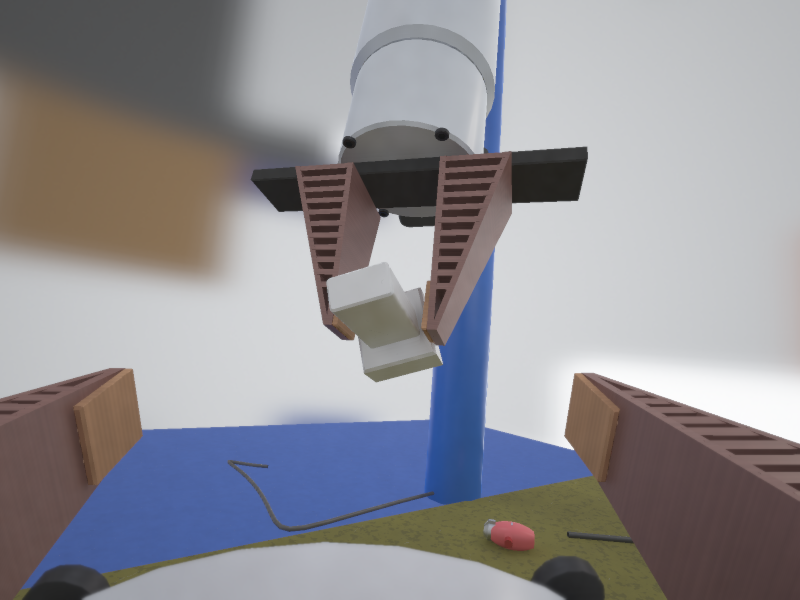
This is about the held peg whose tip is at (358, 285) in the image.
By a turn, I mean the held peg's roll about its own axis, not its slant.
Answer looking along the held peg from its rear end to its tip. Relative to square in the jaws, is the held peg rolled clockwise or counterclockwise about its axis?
Clockwise
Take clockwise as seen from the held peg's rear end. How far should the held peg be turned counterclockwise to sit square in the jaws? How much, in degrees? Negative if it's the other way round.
19
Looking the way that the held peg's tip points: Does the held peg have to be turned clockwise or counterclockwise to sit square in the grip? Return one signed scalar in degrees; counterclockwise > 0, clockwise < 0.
19
